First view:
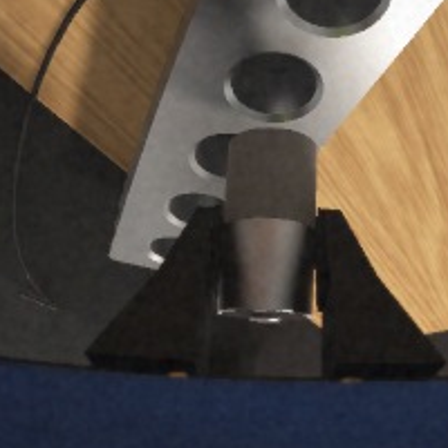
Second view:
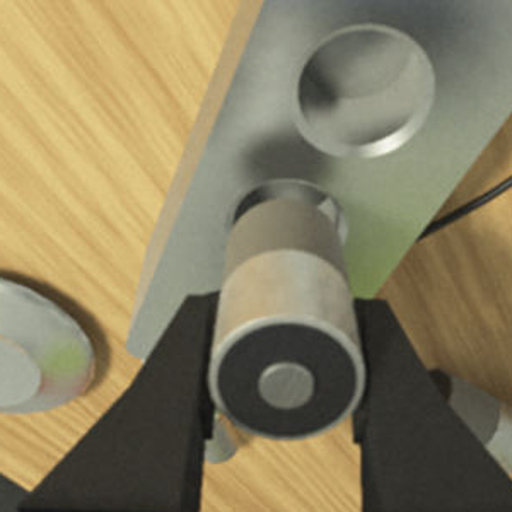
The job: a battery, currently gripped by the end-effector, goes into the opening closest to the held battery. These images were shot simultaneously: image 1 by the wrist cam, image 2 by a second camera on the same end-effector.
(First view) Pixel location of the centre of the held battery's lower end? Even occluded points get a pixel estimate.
(272, 146)

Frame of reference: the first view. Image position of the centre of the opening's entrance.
(273, 89)

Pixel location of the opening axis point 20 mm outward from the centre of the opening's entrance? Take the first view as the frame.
(272, 138)

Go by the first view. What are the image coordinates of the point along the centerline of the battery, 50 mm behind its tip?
(264, 315)

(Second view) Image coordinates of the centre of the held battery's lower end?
(284, 252)

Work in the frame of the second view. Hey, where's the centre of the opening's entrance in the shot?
(285, 230)

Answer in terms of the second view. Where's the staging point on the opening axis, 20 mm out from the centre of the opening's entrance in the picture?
(284, 286)

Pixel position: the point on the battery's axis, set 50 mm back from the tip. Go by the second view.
(286, 383)

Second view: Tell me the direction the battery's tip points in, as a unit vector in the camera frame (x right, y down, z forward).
[0.02, -0.54, 0.84]

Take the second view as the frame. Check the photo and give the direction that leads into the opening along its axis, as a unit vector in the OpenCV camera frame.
[0.03, -0.75, 0.66]

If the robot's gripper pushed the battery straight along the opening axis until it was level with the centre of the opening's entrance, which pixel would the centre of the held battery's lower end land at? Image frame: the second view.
(285, 206)

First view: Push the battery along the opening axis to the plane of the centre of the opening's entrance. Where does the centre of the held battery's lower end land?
(273, 105)

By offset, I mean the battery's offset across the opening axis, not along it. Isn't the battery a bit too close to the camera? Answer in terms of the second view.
Yes

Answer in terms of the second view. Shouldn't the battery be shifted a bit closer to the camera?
No

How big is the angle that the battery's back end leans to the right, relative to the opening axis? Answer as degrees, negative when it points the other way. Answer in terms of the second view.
0.9

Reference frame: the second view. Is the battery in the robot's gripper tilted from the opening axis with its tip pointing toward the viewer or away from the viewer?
away
